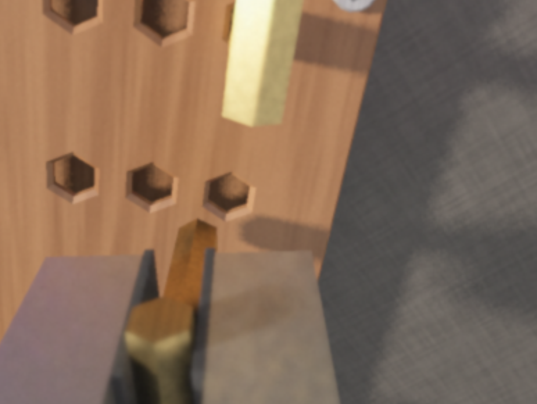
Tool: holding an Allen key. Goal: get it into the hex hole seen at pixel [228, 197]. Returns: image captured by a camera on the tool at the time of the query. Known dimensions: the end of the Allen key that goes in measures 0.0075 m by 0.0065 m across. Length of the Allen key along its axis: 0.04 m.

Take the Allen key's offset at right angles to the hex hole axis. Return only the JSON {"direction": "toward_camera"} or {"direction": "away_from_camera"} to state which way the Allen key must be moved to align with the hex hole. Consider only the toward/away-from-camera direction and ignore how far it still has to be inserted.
{"direction": "toward_camera"}
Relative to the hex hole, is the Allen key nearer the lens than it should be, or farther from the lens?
Farther
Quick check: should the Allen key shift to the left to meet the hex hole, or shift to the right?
It should shift to the right.
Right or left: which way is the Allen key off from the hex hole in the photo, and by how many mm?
Left, 4.6 mm
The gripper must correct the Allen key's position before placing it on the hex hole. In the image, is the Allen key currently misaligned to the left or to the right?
To the left
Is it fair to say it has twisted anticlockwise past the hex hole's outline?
Yes
